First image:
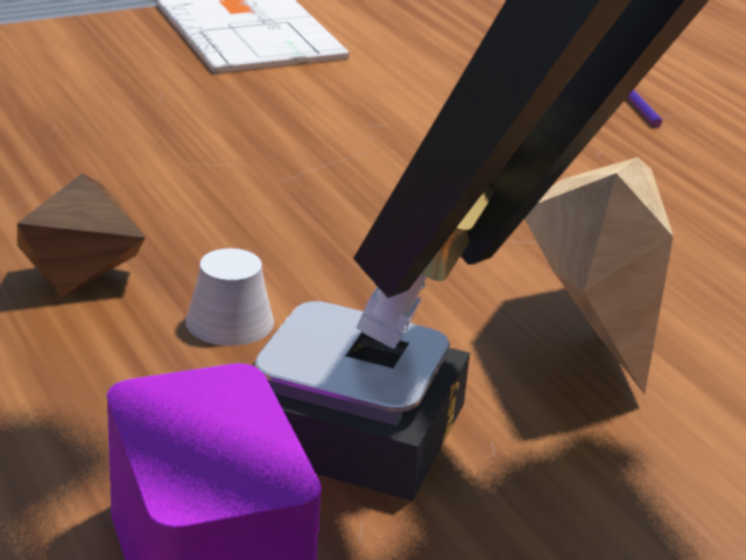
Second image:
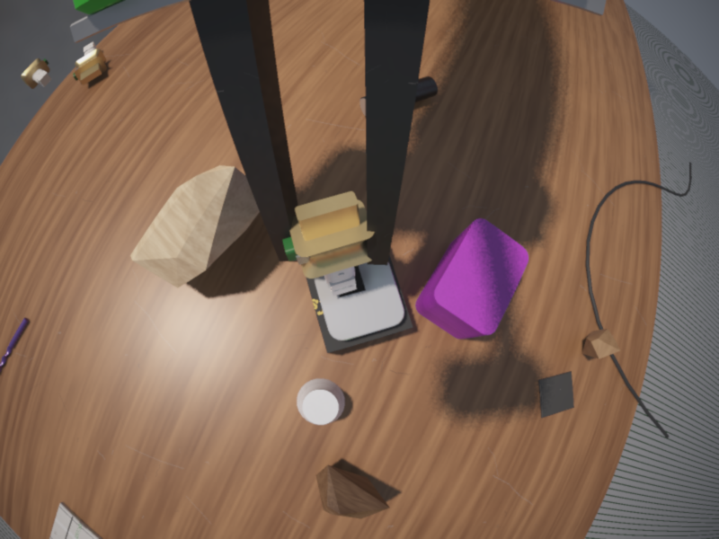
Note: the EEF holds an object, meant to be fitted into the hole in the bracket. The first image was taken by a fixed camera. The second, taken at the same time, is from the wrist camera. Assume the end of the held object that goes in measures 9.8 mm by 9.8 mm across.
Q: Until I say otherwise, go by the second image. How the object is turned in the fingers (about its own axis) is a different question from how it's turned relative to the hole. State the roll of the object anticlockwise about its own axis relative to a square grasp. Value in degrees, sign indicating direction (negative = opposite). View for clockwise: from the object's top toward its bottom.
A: 22
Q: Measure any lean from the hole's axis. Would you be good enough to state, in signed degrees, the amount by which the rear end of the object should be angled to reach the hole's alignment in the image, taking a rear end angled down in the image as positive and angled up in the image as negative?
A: +15°
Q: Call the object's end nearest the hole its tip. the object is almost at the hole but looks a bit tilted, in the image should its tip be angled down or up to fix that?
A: its tip should be angled up.
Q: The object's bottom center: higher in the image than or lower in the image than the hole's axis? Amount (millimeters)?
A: lower, 1.6 mm
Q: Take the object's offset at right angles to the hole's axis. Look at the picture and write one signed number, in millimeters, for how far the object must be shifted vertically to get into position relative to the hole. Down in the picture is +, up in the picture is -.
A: -1.6 mm
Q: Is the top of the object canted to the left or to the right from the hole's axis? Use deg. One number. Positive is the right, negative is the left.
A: -8
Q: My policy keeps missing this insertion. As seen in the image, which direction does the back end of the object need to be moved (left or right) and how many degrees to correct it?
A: Right, 8 degrees
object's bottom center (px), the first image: (381, 329)
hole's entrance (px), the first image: (377, 349)
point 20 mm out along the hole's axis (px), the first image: (383, 272)
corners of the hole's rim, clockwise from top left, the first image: (362, 331), (408, 342), (392, 368), (345, 356)
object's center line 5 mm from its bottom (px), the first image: (389, 312)
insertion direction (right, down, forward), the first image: [-0.06, 0.86, 0.51]
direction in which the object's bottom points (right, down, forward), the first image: [-0.36, 0.78, 0.51]
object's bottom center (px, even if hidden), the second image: (341, 283)
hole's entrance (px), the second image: (348, 281)
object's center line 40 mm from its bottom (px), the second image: (329, 223)
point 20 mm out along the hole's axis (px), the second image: (352, 269)
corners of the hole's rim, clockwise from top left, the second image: (332, 272), (357, 265), (365, 289), (340, 296)
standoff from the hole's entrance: 3.0 mm
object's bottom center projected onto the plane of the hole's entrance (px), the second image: (341, 284)
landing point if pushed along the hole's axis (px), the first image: (380, 340)
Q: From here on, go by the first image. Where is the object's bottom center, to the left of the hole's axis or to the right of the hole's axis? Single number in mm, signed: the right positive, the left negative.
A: 0.5
